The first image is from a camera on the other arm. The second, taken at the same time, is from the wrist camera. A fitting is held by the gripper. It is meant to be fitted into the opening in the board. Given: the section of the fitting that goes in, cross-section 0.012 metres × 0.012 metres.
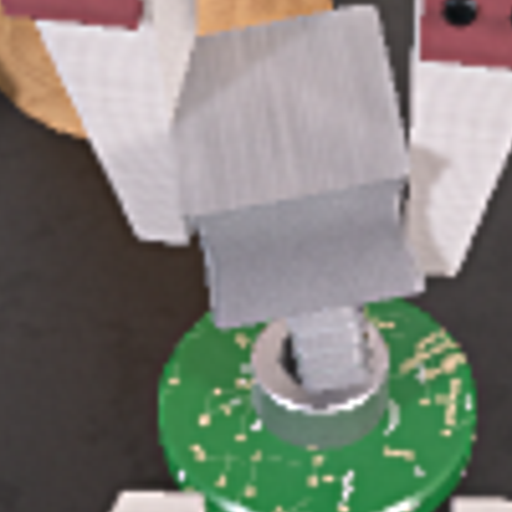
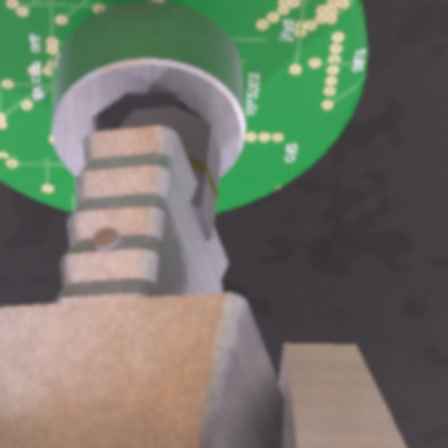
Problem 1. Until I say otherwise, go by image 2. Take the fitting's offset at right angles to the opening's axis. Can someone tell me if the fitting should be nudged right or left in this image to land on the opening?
It should be nudged left.
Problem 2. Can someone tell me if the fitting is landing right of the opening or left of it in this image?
It's landing right of it.
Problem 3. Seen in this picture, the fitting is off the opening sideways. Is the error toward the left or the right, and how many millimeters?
Toward the right, 2.2 mm
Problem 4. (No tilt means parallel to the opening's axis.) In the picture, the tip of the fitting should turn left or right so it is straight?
left
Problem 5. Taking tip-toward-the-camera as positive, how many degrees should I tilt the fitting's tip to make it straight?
-6.0 degrees
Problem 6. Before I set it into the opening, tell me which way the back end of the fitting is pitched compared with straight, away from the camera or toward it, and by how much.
Away from the camera by 6.0°
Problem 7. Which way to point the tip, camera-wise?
Away from the camera.
